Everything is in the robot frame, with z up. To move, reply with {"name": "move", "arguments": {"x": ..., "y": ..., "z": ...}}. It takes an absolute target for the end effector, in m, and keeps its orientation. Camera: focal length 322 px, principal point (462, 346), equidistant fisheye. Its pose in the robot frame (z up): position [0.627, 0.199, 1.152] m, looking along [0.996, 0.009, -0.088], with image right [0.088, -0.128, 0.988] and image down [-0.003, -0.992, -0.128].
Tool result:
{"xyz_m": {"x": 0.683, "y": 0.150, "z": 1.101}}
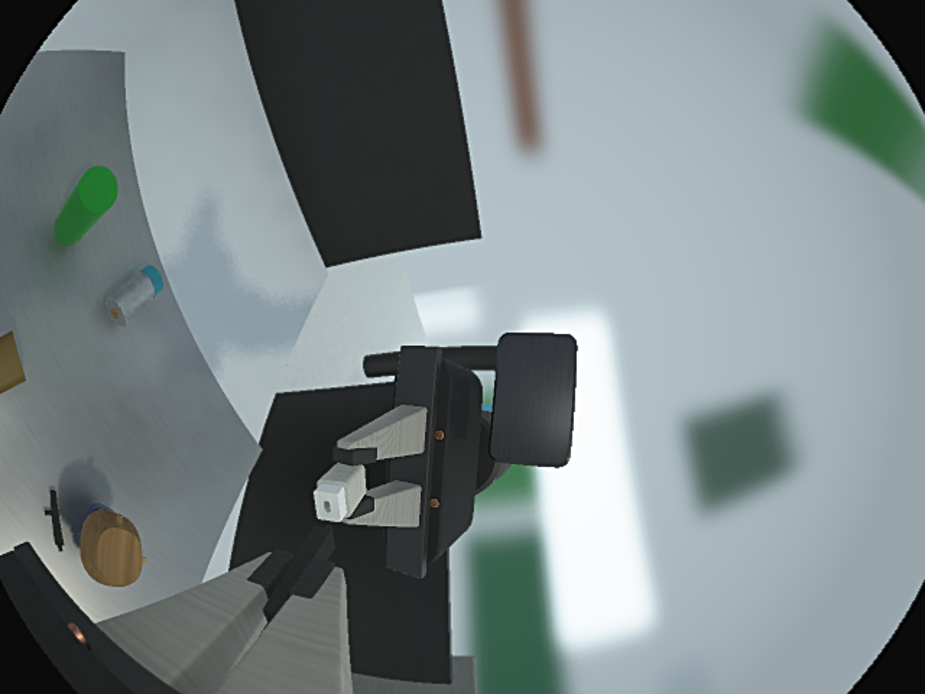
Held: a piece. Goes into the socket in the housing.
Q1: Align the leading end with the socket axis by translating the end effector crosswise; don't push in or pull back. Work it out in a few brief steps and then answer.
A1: Now at {"x": 0.683, "y": 0.150, "z": 1.101}
Move by {"x": 0.000, "y": 0.007, "z": 0.000}
x: 0.683 + 0.000 = 0.683
y: 0.150 + 0.007 = 0.157
z: 1.101 + 0.000 = 1.101
=> {"name": "move", "arguments": {"x": 0.683, "y": 0.157, "z": 1.101}}
